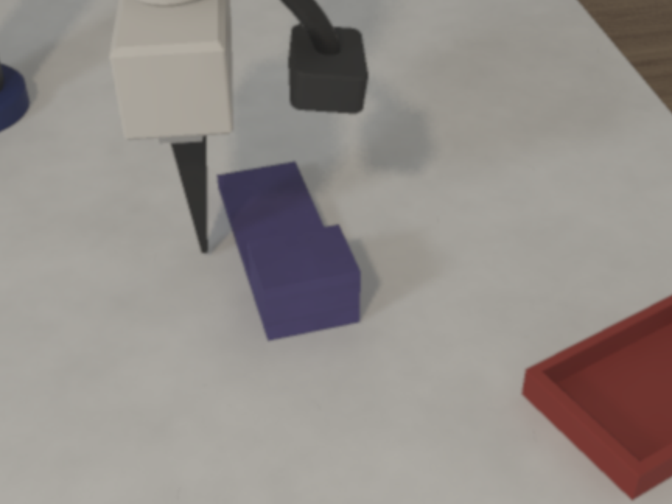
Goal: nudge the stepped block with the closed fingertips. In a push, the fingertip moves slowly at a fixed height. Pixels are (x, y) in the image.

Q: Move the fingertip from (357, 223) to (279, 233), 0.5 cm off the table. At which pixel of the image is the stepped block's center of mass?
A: (291, 256)

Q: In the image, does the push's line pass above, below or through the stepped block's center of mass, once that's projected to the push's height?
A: Above it

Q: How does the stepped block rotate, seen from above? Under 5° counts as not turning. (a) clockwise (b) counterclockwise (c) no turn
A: b
